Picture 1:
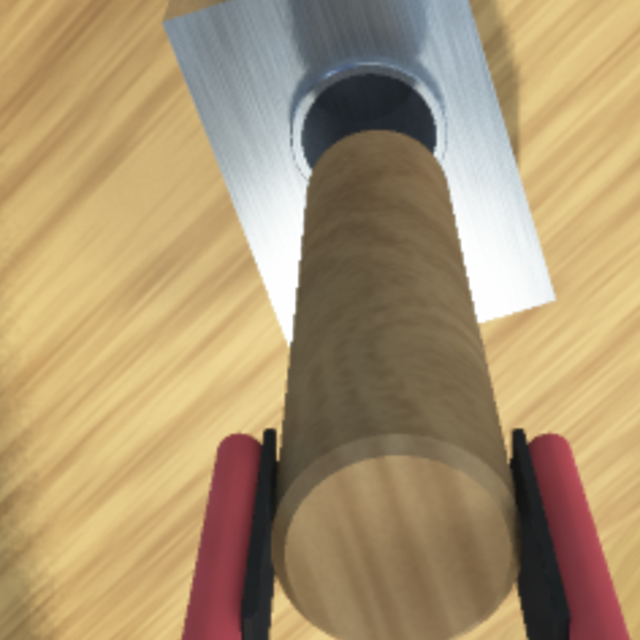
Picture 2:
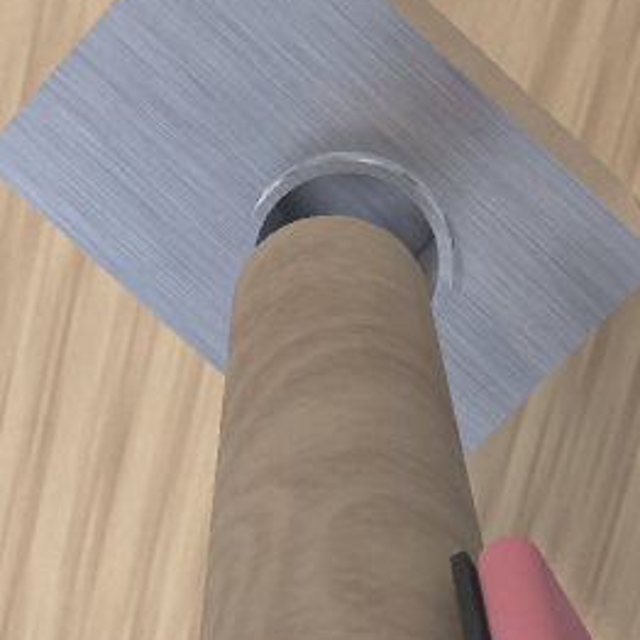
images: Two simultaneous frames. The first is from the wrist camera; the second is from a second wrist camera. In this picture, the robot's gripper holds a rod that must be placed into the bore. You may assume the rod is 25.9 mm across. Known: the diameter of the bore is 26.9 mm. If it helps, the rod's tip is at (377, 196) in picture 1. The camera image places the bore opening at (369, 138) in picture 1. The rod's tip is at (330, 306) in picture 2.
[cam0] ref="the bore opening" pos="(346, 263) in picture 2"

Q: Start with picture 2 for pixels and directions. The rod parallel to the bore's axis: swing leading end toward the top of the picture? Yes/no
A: No

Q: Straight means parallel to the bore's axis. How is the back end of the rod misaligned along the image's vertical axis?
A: Tilted down
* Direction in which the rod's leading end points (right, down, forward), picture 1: [0.00, -0.32, 0.95]
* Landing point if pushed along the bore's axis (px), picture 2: (340, 258)
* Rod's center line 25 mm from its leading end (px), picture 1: (380, 247)
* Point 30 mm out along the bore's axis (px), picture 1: (376, 201)
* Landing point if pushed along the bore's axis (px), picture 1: (371, 143)

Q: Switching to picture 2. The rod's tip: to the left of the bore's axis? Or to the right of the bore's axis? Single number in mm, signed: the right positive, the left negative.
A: -0.9

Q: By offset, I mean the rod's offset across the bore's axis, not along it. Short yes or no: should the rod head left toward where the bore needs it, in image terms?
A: No
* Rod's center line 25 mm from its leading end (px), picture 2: (334, 377)
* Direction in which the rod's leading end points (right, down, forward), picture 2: [0.00, -0.32, 0.95]
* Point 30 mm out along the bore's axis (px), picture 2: (335, 321)
